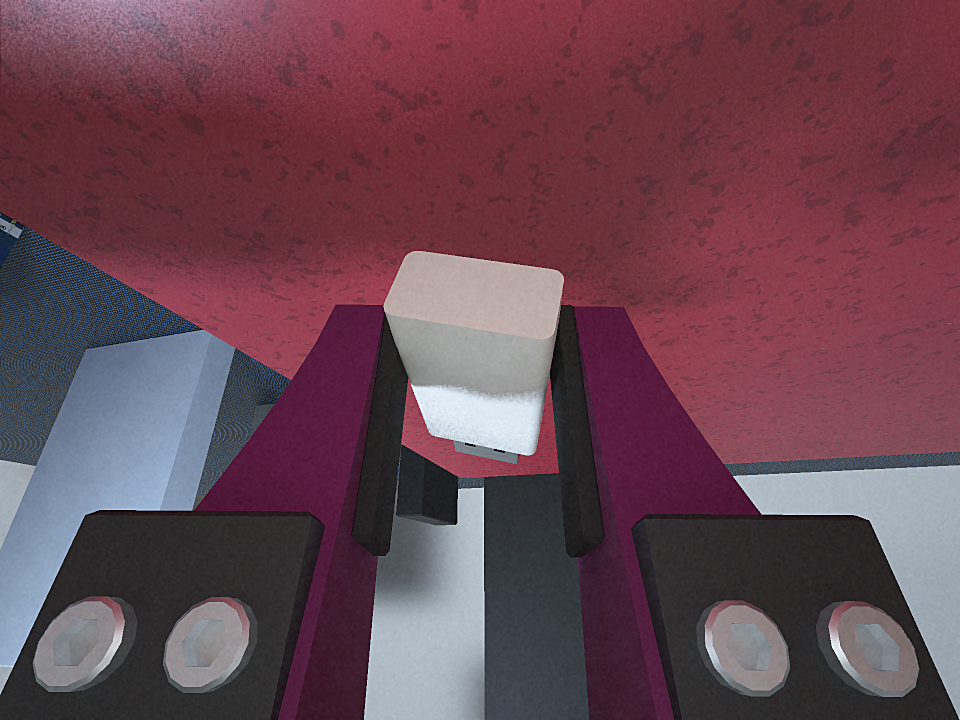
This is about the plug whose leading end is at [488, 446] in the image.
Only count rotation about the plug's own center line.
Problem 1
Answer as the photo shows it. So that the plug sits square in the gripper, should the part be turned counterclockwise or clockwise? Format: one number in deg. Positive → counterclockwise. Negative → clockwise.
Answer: +13.1
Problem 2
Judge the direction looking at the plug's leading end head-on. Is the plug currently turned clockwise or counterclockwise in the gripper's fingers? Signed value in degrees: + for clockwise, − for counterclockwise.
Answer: -13.1
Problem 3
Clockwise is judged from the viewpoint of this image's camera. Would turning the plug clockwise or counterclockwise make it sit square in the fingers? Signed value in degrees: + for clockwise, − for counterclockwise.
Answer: -13.1
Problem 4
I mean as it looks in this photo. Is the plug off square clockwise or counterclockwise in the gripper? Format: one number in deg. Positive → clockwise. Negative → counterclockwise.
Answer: +13.1
